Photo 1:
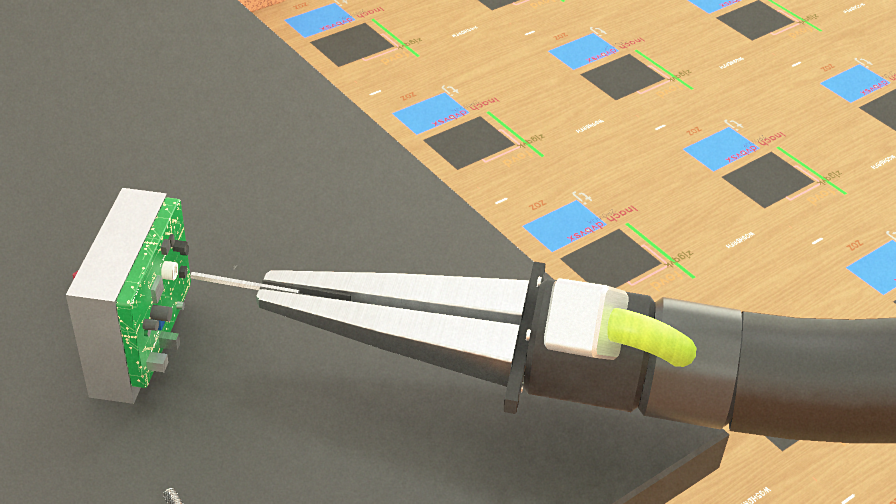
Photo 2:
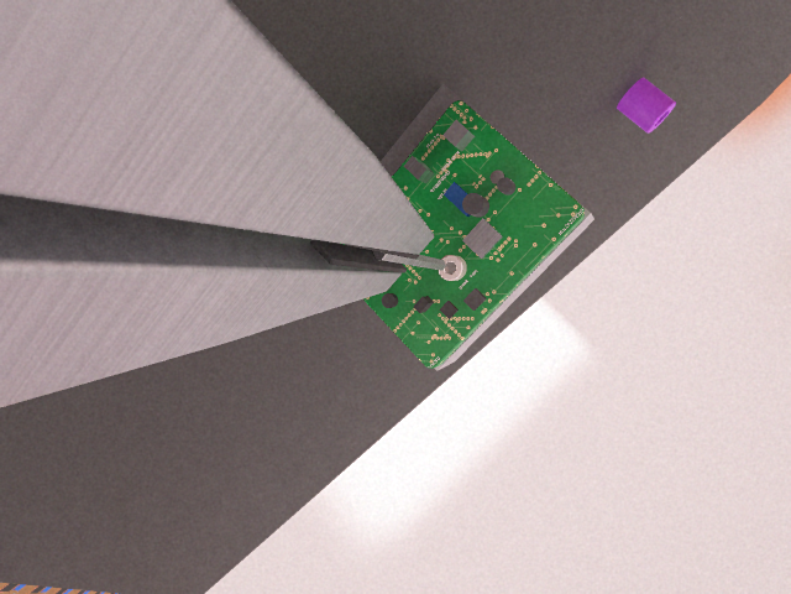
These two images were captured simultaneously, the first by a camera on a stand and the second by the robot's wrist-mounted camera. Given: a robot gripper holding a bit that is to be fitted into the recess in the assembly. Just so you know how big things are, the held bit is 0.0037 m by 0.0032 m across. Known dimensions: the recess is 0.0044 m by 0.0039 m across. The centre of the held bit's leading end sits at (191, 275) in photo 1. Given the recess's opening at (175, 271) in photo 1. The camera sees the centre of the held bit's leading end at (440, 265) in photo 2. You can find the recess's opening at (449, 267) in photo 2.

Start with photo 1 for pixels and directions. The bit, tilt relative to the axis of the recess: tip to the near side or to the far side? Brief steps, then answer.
If it were straight, the bit would be seen about 74° from end-on
It's seen about 72° from end-on
Its rear end leans 74 - 72 = 2° to the near side, so its tip points to the far side
=> far side
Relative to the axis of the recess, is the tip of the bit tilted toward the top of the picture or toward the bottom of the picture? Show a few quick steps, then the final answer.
Tip at (191, 275)
30 mm back along its center line: (252, 285)
If it were straight, that would be at (253, 283)
The difference has a component of 2.4 px toward the bottom of the picture
At about 2.12 px/mm, that's 2.4 / 2.12 = 1.1 mm
Its rear end leans asin(1.1 / 30) = 2° that way, so its tip points toward the top of the picture
=> up
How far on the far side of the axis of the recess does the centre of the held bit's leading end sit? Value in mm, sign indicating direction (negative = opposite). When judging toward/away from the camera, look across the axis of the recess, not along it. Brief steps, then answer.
Photo 1: tip at (191, 275), recess at (175, 271)
Photo 2: tip at (440, 265), recess at (449, 267)
Let g be the gap along the axis, d the offset away from photo 1's camera, and s the offset downward in photo 1
s ≈ 0.8 mm
In photo 1 it looks 7.5 mm out along the axis: 0.96 g + 0.28 d = 7.5
In photo 2 it looks 2.9 mm out along the axis: 0.29 g + 0.96 d + 0.06 s = 2.9
Solving: g = 7.6 mm, d = 0.7 mm
=> 0.7
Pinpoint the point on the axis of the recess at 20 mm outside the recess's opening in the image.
(216, 276)
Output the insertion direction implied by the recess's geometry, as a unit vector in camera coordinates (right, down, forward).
[-0.99, -0.13, 0.07]
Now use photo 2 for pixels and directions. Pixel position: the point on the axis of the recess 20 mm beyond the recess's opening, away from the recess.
(430, 267)
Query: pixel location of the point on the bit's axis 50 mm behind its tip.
(383, 253)
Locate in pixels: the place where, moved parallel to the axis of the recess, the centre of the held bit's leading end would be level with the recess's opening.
(447, 265)
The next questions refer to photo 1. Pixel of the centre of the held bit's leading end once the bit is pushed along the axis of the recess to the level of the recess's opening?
(175, 273)
